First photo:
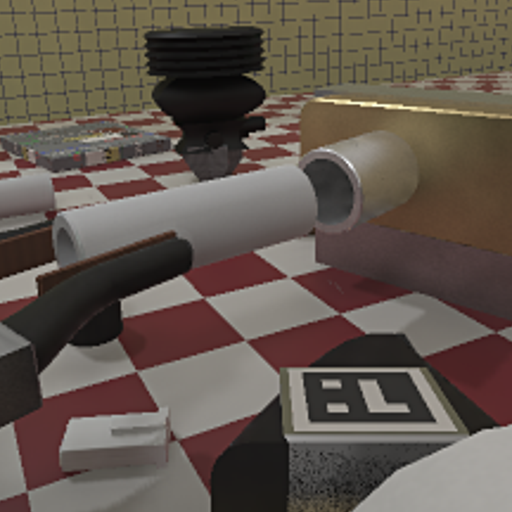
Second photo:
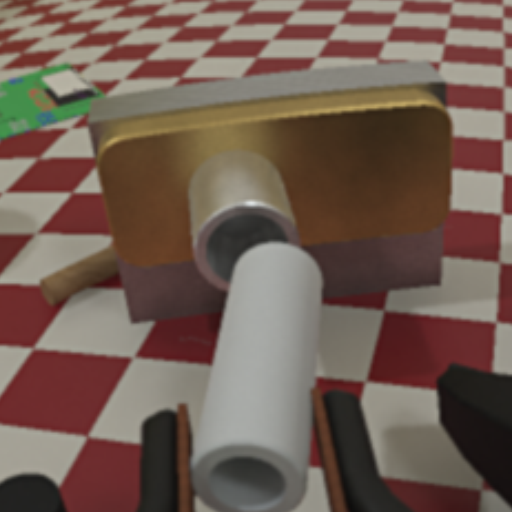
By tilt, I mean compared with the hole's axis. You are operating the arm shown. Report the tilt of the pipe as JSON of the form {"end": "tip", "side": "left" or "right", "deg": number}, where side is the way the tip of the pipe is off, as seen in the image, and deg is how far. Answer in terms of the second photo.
{"end": "tip", "side": "right", "deg": 12}
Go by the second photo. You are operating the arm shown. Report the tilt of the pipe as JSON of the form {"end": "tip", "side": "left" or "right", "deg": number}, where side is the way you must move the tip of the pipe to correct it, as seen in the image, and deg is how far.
{"end": "tip", "side": "left", "deg": 12}
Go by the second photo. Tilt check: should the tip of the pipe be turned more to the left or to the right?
left
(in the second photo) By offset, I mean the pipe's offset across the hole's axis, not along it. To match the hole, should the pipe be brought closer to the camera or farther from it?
Farther
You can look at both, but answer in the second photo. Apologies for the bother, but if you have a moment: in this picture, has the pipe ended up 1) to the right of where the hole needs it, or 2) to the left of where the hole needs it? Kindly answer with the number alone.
1
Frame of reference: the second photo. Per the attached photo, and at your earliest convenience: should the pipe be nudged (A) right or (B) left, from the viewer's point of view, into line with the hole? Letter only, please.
B
